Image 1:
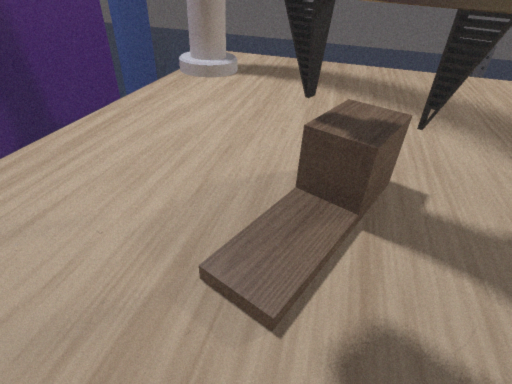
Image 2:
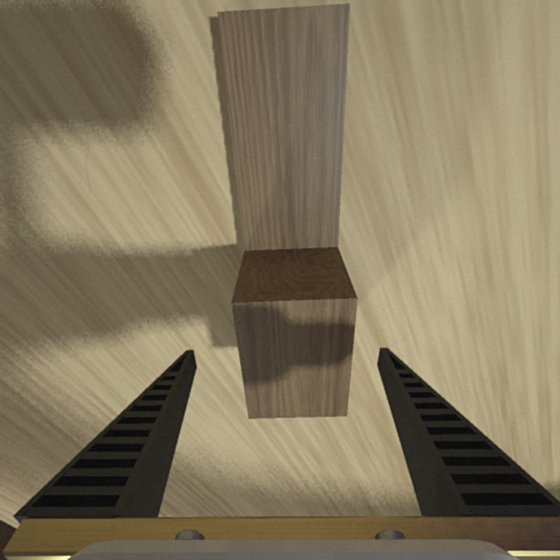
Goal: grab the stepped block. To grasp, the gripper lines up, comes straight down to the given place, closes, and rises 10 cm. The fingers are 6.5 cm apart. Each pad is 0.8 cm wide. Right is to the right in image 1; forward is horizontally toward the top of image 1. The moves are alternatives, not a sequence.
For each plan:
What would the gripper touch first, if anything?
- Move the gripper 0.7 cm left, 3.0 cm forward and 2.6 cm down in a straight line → The stepped block
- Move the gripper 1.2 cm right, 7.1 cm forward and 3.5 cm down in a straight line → The stepped block
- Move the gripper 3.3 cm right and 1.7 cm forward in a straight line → Nothing
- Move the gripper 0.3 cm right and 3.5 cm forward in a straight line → Nothing
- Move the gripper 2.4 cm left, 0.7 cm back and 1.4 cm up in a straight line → Nothing
